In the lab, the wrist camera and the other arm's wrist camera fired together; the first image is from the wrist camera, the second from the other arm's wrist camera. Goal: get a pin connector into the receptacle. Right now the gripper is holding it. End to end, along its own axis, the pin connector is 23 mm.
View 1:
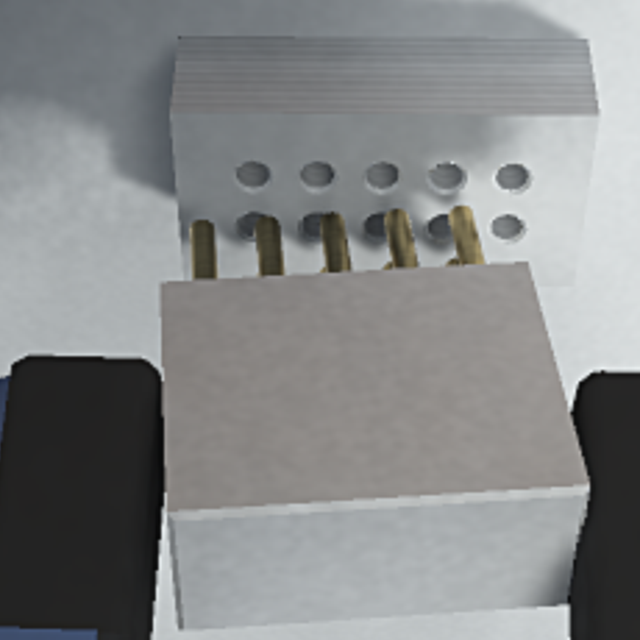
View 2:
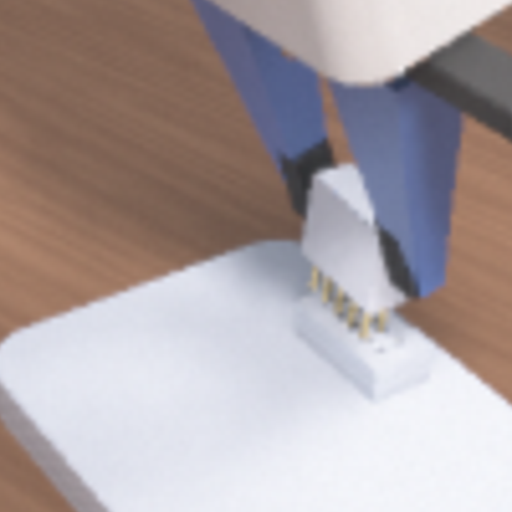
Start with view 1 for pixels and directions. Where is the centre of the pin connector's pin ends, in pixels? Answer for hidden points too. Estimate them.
[331, 248]

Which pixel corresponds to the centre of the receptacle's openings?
[381, 203]

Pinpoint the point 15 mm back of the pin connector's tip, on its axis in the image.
[359, 438]

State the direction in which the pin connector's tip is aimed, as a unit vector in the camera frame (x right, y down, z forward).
[-0.08, -0.71, 0.70]

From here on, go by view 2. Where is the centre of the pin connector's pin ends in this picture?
[346, 308]

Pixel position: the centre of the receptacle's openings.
[362, 323]

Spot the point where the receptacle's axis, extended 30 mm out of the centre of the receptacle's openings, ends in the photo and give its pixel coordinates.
[369, 172]

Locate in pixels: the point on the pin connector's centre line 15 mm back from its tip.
[359, 238]

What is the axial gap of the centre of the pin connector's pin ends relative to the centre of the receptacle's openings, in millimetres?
2

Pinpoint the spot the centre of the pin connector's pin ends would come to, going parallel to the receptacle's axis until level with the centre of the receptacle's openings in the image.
[345, 318]

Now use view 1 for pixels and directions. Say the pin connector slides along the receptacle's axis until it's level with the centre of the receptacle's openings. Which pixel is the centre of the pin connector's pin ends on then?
[332, 225]

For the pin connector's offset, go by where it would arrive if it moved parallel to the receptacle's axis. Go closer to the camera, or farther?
Closer.

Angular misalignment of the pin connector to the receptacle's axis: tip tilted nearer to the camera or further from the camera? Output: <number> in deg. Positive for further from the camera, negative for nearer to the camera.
3

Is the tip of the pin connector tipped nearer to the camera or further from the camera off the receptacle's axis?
Further
